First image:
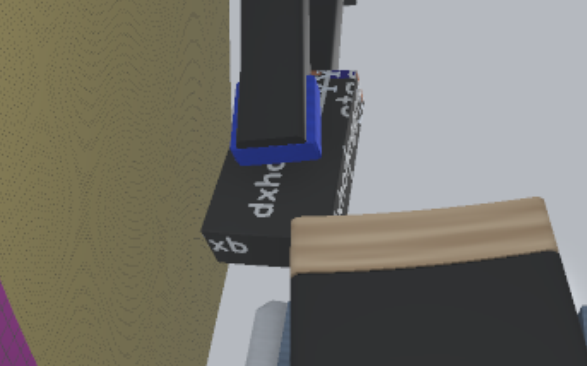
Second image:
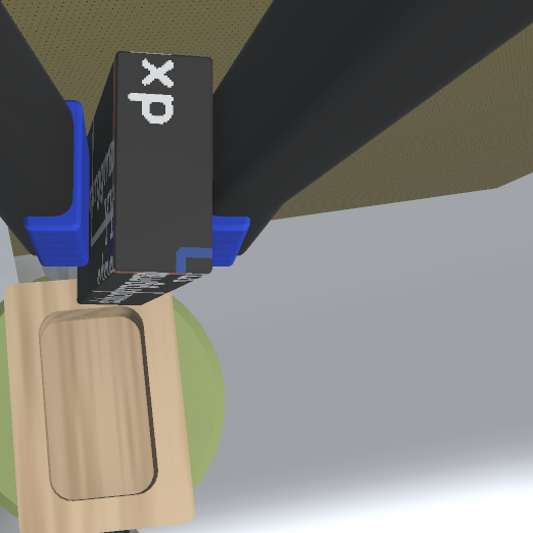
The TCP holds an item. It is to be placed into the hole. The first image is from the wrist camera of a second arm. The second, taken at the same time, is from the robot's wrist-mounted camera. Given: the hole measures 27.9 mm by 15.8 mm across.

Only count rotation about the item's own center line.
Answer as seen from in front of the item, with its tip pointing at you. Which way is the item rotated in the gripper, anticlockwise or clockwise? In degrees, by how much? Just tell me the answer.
anticlockwise, 0.6°
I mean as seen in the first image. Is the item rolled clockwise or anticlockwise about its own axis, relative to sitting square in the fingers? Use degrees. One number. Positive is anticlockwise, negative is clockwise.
0.6
